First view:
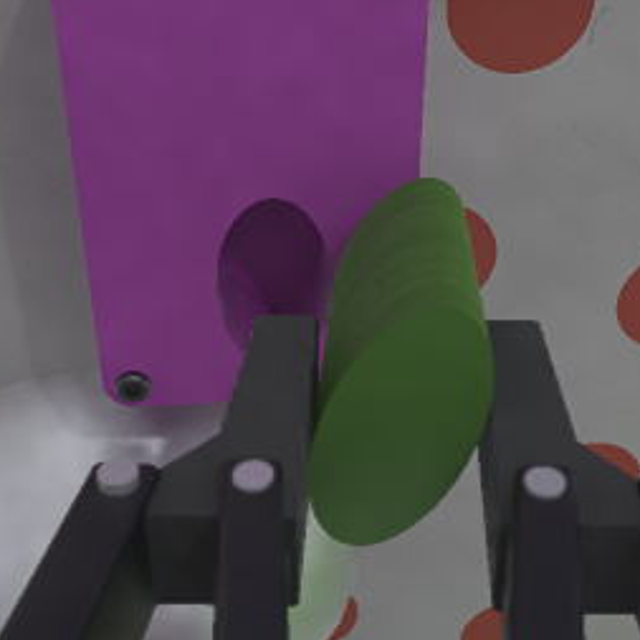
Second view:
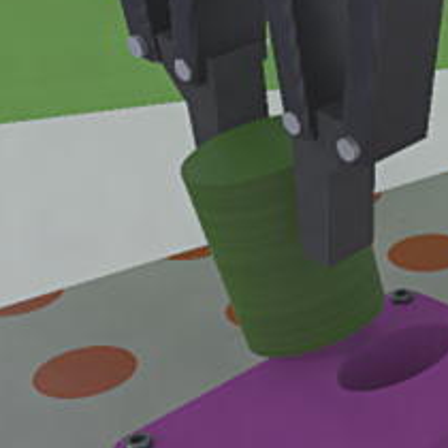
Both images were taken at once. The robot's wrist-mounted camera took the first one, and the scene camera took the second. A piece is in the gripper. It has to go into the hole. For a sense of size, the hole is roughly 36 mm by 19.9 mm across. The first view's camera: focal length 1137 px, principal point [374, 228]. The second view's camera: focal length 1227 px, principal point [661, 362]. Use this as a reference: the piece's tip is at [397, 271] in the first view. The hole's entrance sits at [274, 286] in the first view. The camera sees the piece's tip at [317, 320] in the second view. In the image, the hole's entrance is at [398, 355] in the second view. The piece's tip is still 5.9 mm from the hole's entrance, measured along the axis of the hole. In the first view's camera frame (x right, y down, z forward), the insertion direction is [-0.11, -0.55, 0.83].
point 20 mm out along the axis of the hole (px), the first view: [278, 361]
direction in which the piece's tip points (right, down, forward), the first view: [0.01, -0.33, 0.94]
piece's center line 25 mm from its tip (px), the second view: [293, 245]
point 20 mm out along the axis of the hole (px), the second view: [390, 284]
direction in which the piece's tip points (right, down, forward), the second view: [0.01, 0.66, 0.75]
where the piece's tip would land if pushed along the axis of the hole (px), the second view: [320, 340]
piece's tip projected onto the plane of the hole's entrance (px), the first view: [393, 252]
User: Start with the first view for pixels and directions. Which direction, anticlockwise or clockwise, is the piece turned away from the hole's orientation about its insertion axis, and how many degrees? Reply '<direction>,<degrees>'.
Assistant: clockwise,24
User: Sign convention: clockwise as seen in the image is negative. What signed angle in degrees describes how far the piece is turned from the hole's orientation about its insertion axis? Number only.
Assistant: -24
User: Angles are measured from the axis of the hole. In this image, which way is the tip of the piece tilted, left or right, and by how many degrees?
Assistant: Right, 6 degrees
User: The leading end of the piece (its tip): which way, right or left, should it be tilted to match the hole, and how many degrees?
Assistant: Left, 6°
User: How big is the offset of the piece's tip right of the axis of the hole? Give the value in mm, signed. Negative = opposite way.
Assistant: 21
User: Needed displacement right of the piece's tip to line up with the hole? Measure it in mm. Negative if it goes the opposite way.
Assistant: -21
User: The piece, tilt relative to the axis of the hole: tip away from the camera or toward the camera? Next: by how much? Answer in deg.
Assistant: away, 15 degrees
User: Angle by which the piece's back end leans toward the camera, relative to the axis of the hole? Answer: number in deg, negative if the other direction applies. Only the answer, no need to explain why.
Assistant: 15
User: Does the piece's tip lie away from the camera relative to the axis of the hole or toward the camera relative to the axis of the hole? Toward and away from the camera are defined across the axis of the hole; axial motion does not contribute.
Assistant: toward
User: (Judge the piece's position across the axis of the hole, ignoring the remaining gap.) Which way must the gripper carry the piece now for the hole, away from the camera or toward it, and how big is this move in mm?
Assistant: Away from the camera, 4 mm.
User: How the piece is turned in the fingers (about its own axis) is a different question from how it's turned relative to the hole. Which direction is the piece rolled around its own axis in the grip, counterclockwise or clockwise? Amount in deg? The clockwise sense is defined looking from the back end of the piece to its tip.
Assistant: clockwise, 24 degrees
